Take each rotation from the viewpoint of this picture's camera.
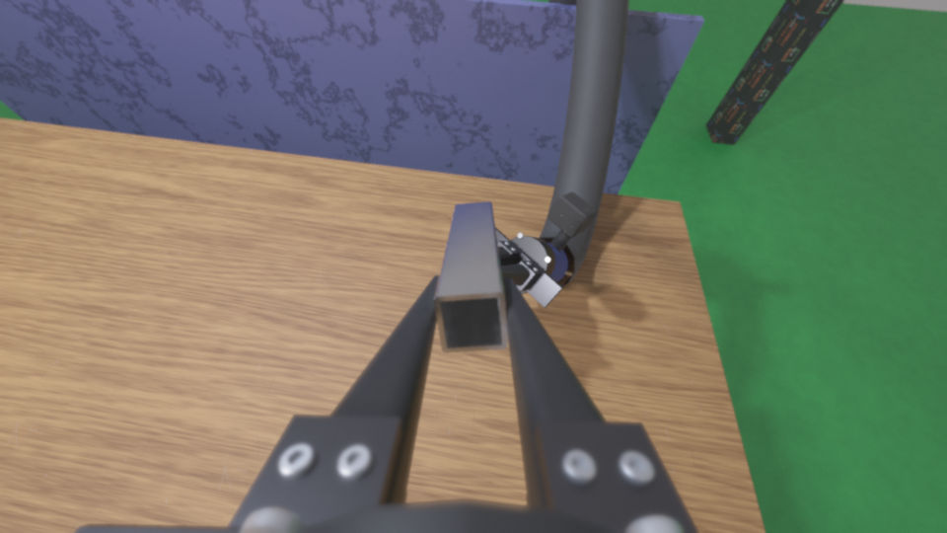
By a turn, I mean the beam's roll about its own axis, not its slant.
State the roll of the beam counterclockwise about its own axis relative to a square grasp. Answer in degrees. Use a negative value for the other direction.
+6
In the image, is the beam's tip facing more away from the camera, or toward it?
Away
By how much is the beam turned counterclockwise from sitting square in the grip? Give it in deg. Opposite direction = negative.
+6
